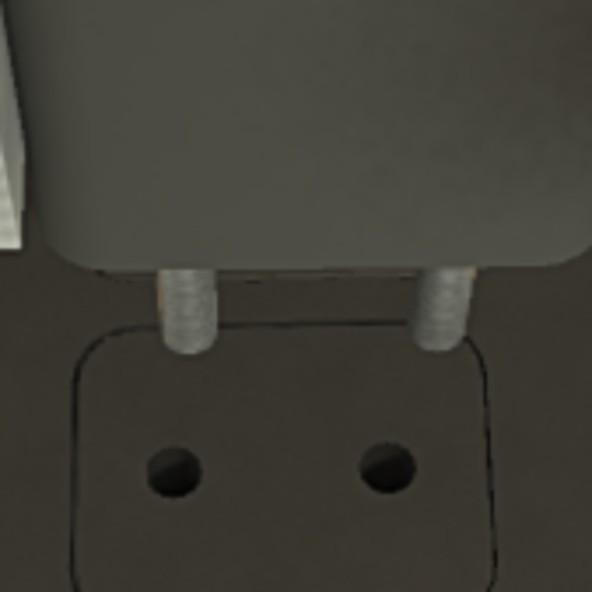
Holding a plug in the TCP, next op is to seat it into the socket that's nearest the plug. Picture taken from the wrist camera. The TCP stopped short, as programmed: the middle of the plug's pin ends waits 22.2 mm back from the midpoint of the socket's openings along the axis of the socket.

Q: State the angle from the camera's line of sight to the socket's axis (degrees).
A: 27.7°

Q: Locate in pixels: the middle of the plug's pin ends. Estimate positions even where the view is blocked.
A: (312, 332)

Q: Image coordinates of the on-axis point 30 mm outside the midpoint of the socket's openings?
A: (279, 275)

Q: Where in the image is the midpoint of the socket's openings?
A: (280, 470)

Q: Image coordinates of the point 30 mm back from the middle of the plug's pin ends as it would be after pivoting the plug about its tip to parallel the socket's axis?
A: (319, 63)

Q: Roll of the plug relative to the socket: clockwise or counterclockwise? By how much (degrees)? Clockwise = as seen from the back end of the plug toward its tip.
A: 0.0°

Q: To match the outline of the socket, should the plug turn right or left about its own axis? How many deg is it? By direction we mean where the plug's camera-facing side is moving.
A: 0.0°

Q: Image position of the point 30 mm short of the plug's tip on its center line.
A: (327, 37)

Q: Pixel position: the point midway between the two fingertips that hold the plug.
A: (324, 130)

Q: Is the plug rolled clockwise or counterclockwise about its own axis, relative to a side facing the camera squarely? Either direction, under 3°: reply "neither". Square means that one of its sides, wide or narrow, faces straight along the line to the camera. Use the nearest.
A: Counterclockwise

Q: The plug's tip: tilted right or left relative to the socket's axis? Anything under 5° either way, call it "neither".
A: neither

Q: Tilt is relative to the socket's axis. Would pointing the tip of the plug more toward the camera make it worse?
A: Yes

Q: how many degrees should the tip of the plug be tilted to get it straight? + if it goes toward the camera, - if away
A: -3.7°
